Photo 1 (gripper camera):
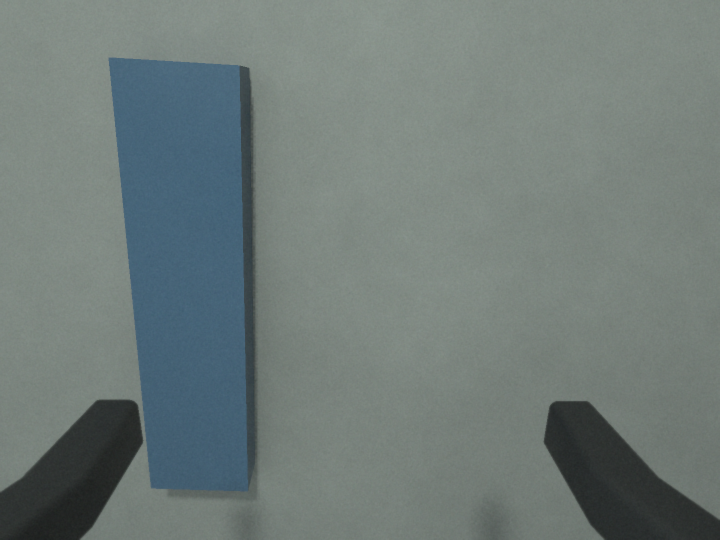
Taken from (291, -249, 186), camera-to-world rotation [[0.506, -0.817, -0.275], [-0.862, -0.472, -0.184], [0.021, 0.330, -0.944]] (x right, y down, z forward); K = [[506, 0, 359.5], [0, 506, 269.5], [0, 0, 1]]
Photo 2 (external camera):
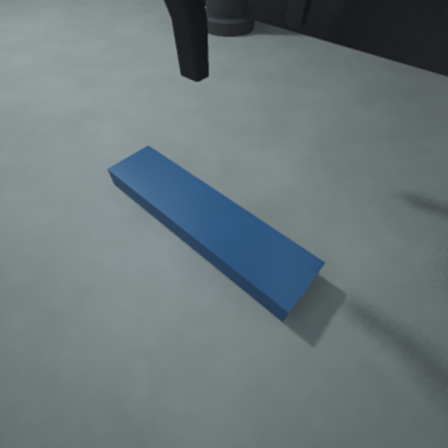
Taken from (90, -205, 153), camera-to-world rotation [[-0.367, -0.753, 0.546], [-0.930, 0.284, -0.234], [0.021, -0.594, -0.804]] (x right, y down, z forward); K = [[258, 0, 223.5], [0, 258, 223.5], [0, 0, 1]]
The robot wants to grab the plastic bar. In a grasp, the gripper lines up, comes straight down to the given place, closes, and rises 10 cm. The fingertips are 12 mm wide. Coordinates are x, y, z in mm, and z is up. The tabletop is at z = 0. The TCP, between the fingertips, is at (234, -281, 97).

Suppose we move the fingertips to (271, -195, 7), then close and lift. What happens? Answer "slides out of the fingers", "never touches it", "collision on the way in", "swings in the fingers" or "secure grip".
secure grip

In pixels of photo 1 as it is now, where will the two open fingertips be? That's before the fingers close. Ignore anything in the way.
(43, 54) and (305, 60)
